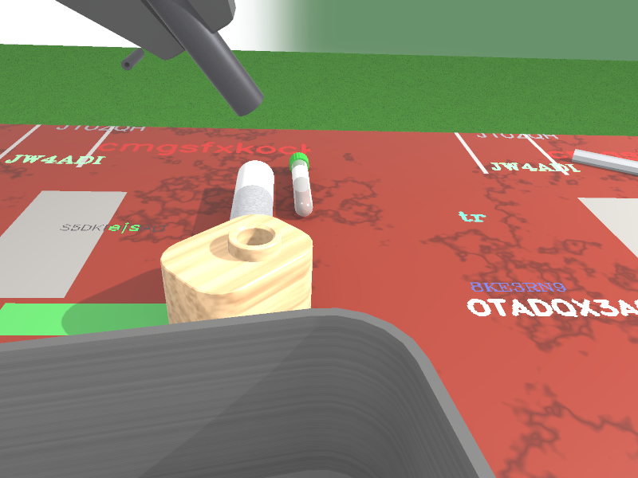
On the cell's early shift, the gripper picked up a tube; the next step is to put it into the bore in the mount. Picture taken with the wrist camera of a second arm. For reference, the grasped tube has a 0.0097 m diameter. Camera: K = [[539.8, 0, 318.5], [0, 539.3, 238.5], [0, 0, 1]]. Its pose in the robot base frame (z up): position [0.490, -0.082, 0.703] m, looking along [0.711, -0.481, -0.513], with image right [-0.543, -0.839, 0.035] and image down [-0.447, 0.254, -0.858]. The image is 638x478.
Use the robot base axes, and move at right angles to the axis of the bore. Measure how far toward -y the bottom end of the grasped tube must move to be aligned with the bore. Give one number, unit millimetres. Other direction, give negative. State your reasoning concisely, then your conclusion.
Move to the right ≈ 0.2 mm, along [-0.44, -0.90, 0.00]
Move away from the viewer ≈ -1.4 mm, along [0.90, -0.44, 0.00]
y: 0.2 × -0.9 + -1.4 × -0.44 = 0.4 mm
Answer: -0.4
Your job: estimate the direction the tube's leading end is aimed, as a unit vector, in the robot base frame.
[-0.10, -0.56, -0.82]
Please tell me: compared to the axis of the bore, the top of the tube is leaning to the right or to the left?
Left
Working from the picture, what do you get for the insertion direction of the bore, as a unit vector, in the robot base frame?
[0.00, 0.00, -1.00]
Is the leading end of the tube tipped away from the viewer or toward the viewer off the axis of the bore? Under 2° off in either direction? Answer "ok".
Away
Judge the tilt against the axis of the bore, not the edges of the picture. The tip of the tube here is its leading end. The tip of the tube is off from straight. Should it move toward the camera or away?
toward
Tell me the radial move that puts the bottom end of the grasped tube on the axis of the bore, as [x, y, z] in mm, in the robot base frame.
[-1.3, 0.4, 0.0]
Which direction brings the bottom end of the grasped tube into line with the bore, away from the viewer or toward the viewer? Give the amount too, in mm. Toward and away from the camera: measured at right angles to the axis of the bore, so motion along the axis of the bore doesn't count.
Toward, 1.4 mm
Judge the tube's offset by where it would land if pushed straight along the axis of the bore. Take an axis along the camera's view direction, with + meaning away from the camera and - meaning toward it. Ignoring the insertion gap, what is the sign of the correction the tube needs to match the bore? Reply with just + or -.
-
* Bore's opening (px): (254, 234)
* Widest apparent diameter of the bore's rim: 37 px
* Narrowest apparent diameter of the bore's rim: 18 px
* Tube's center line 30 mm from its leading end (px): (182, 15)
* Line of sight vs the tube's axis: 67°
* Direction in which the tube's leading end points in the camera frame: [0.49, 0.61, 0.62]
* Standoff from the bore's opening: 43.2 mm
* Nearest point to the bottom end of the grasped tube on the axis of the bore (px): (250, 106)
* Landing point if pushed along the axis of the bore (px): (253, 232)
